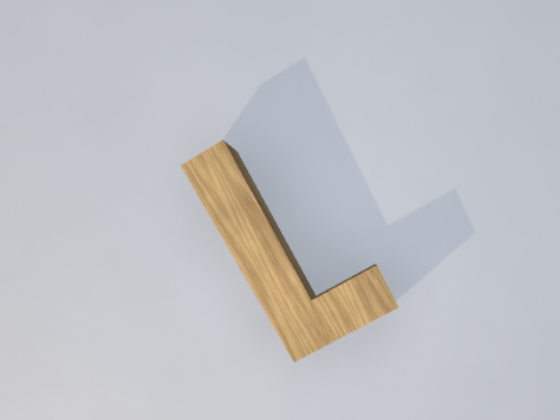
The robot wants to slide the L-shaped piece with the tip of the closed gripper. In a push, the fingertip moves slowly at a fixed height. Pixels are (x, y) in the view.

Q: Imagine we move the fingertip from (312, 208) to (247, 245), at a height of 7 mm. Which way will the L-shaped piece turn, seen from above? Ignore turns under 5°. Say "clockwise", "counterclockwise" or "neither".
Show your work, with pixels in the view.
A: In the view, it goes mostly left.
The center of mass is at (289, 268).
The push's line passes above the center of mass.
Pushing left, above the center of mass, turns it counterclockwise.
Answer: counterclockwise
